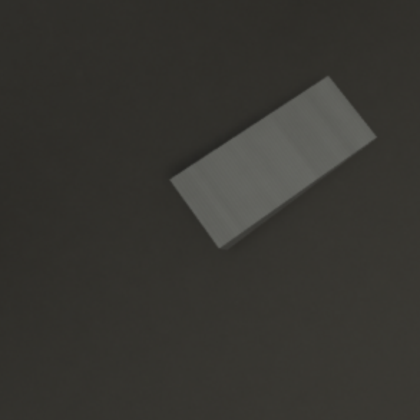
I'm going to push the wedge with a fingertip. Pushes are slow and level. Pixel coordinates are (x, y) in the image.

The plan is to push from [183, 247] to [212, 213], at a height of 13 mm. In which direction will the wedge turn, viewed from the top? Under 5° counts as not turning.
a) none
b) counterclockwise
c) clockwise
a
